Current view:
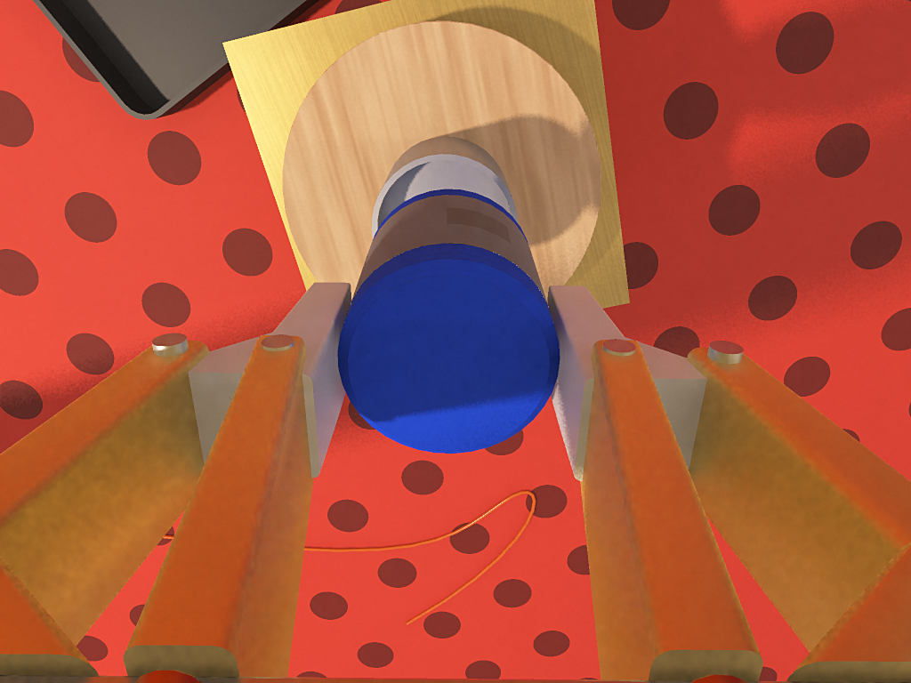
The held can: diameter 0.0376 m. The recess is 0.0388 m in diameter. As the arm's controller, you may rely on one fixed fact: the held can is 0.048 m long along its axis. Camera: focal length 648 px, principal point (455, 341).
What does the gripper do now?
Tilt the held can's rear end 3° toward the top of the picture, pivoting on its leading end. Shift the held can 2 mm to the left and 1 mm toward the bottom of the picture. Then push it straight in.
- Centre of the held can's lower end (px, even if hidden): (449, 267)
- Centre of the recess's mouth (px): (445, 229)
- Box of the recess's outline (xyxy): [377, 160, 512, 292]
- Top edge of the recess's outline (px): (444, 160)
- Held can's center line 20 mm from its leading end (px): (449, 302)
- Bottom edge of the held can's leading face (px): (450, 331)
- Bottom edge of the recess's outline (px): (445, 292)
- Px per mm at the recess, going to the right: 3.5
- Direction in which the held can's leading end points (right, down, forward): [0.00, -0.46, 0.89]
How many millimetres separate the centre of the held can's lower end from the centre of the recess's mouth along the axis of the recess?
Hard to tell from nearly end-on: about 26 to 46 mm. A side view would help.
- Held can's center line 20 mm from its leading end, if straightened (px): (449, 298)
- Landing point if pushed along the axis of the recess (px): (450, 225)
